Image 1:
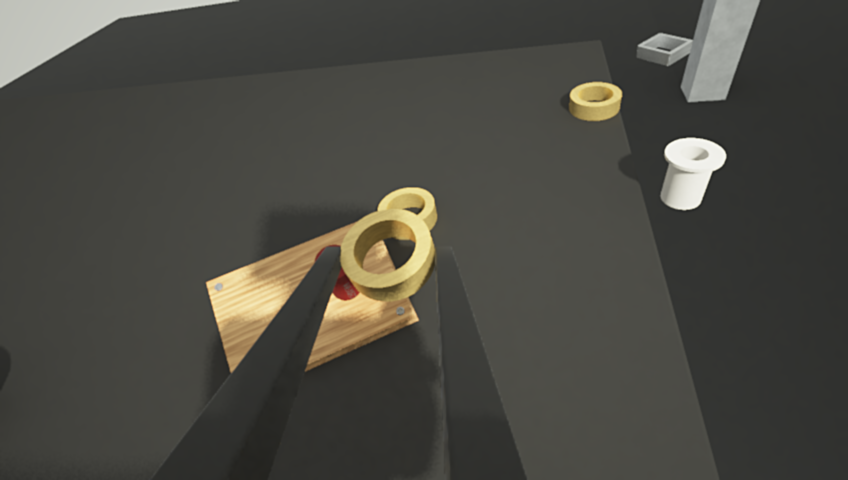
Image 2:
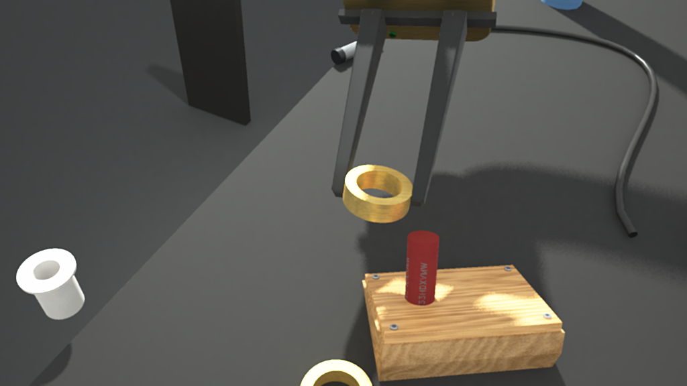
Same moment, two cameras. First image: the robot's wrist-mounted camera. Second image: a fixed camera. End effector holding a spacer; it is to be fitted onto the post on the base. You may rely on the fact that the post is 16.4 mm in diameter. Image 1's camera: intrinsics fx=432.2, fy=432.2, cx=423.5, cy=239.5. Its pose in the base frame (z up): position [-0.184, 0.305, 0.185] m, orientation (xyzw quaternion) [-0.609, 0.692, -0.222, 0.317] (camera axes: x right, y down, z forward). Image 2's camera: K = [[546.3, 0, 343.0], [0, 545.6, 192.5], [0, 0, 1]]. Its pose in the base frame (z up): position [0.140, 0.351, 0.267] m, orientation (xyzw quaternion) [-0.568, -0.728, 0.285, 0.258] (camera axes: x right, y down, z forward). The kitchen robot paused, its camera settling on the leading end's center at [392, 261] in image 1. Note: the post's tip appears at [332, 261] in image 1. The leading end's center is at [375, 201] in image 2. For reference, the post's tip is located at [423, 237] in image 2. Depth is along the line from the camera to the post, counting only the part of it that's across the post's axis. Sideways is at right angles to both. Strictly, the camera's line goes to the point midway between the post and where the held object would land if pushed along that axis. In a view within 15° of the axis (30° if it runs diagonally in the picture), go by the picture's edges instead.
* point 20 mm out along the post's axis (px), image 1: [323, 244]
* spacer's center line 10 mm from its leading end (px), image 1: [385, 248]
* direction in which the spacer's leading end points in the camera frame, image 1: [0.19, 0.56, 0.81]
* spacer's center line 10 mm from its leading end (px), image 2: [378, 186]
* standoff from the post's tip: 14.6 mm
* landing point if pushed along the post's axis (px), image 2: [375, 226]
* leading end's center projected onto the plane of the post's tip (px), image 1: [394, 273]
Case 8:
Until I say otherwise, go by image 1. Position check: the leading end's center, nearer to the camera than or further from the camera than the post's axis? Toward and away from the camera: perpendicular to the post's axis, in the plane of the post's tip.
nearer
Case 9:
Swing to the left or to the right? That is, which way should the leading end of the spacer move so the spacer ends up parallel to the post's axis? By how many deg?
left, 5.7 degrees
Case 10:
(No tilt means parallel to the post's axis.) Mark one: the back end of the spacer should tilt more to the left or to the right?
right
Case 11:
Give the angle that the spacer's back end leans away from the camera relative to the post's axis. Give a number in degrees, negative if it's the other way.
15.5
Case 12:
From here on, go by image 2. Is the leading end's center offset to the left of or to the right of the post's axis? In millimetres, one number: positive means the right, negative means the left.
-25.9
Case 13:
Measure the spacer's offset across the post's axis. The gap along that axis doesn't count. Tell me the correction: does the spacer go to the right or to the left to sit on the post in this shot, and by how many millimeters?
To the right, 25.9 millimeters
